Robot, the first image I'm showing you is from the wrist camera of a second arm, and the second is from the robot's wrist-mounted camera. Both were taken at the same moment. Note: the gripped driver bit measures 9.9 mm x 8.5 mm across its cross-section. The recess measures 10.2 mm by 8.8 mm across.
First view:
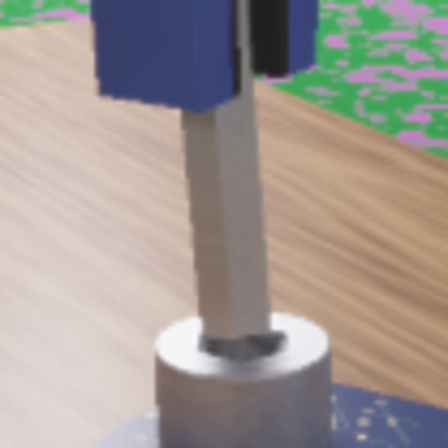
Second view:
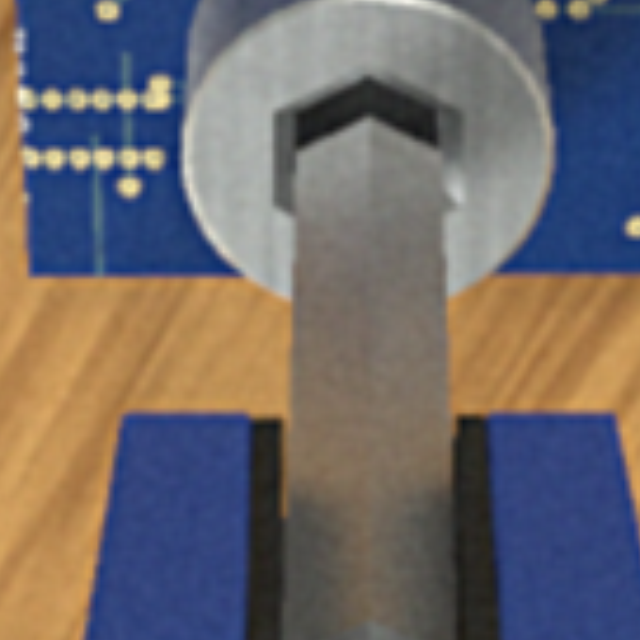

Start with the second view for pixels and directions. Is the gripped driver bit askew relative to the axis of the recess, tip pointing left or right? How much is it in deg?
right, 1°
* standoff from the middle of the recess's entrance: 0.001 m
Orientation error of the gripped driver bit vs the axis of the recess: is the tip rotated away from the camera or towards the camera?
towards
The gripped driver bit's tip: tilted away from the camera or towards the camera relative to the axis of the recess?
towards
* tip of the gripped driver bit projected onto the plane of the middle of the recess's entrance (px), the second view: (368, 170)
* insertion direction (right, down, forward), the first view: [0.01, 0.92, 0.40]
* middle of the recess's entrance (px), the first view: (242, 342)
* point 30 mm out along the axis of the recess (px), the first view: (238, 102)
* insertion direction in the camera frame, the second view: [0.00, -0.47, 0.88]
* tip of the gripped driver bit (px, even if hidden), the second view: (369, 182)
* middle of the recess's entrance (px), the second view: (368, 159)
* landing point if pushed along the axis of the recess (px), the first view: (237, 341)
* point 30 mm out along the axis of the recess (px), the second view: (374, 441)
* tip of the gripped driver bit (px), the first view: (237, 330)
